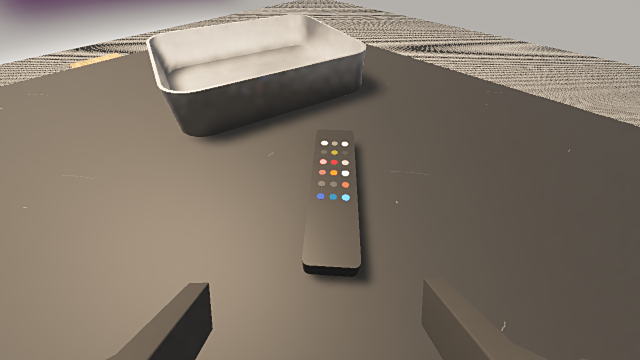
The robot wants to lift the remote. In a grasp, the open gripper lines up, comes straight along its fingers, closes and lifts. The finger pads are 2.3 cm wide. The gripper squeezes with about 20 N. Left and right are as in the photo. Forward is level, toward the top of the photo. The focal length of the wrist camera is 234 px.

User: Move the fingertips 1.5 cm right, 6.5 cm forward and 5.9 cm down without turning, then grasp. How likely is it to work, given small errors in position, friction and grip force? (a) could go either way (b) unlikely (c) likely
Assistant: a
